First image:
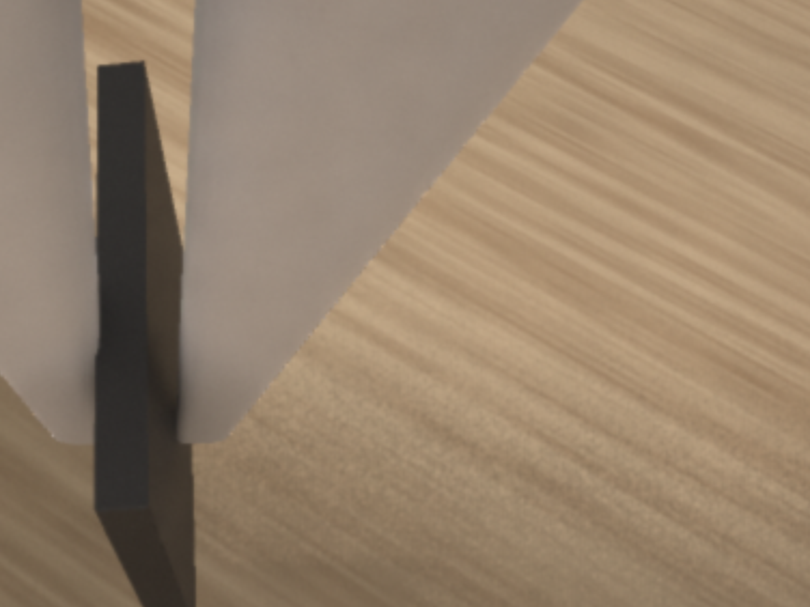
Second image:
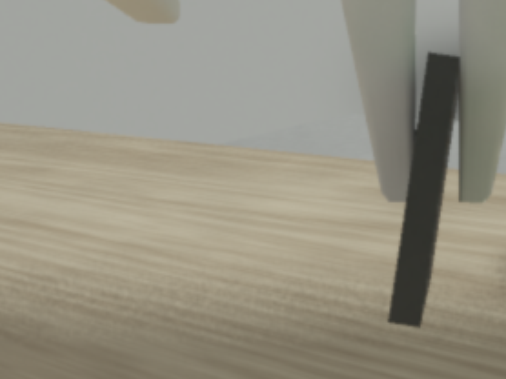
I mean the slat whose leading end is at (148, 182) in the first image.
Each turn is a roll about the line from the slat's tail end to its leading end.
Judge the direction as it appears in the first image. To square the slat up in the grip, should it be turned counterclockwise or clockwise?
clockwise

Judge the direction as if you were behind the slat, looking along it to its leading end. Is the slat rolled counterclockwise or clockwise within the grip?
counterclockwise

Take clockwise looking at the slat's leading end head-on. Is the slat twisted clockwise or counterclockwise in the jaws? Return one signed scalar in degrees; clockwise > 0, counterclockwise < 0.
+8.2

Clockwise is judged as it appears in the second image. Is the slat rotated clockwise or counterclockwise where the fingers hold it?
clockwise
